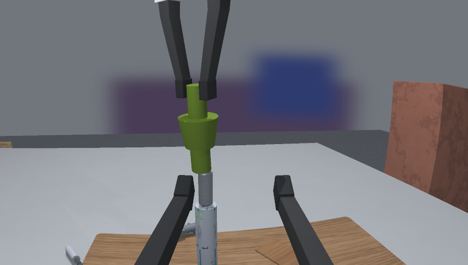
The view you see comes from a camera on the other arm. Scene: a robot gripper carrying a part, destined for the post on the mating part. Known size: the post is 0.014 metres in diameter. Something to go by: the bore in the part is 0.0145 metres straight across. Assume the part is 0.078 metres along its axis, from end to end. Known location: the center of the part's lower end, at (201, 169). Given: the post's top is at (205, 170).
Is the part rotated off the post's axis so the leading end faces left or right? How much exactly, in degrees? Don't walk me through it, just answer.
3° right
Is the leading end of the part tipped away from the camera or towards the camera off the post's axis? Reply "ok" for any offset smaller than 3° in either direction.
away
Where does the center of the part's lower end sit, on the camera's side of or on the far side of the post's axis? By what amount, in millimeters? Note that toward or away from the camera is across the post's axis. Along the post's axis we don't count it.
Can't tell exactly from this view: probably between 15.0 mm to the camera's side and 2.0 mm to the camera's side. I'd look again from closer, or from another side.
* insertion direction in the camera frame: [-0.02, 0.98, 0.18]
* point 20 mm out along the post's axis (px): (205, 150)
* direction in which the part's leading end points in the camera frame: [0.02, 0.95, 0.31]
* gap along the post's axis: 2.8 mm
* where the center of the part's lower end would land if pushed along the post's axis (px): (201, 172)
